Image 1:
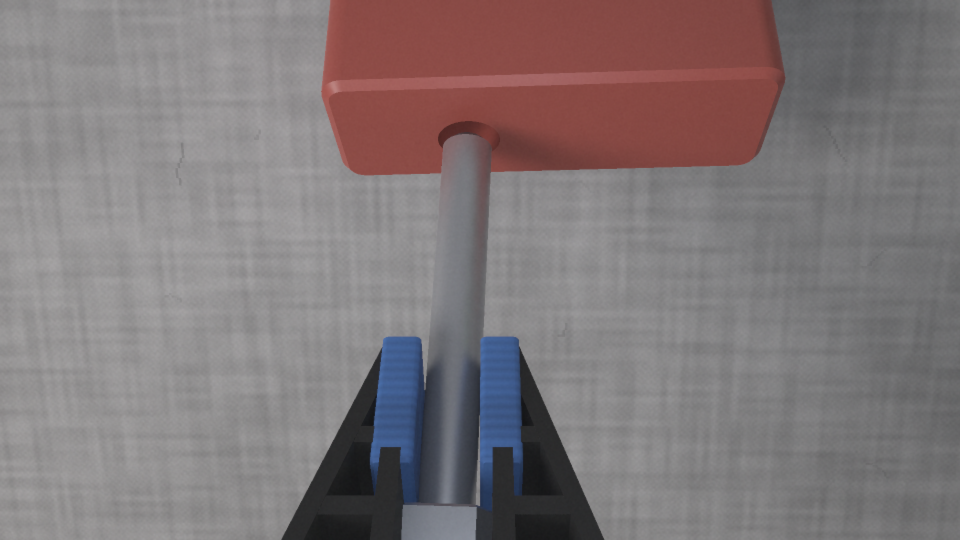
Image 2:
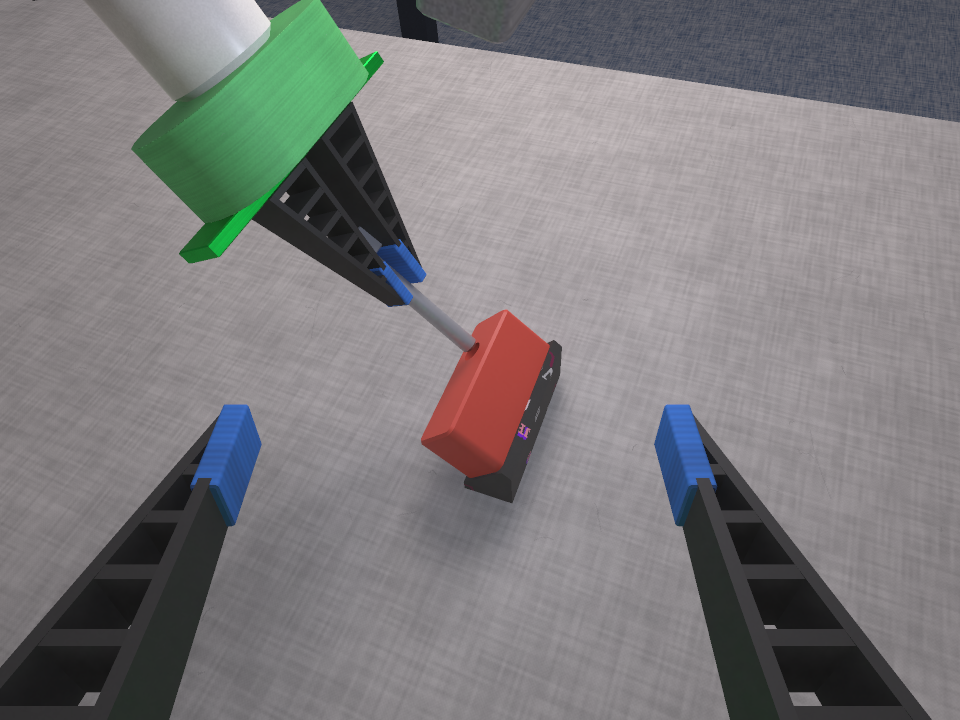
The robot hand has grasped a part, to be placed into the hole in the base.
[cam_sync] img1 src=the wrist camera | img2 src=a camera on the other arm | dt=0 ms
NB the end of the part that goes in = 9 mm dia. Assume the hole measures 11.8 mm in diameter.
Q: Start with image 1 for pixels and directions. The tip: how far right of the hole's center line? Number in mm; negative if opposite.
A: -0.2
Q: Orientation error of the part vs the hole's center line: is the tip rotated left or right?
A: Right
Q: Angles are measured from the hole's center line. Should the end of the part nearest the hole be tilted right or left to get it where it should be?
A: left
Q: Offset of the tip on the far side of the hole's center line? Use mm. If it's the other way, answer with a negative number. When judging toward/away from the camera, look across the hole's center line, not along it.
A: -2.7
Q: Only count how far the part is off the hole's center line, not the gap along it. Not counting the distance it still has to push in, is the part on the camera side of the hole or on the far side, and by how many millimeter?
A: On the camera side, 2.7 mm.
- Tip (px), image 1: (467, 141)
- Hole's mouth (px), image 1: (468, 139)
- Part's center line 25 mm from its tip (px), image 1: (460, 259)
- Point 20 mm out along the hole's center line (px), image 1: (468, 231)
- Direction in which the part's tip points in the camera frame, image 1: [0.04, -0.89, 0.46]
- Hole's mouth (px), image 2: (472, 351)
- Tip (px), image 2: (471, 347)
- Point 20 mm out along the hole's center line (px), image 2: (443, 328)
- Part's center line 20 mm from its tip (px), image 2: (443, 323)
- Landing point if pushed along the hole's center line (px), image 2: (475, 349)
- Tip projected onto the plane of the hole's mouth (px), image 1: (468, 131)
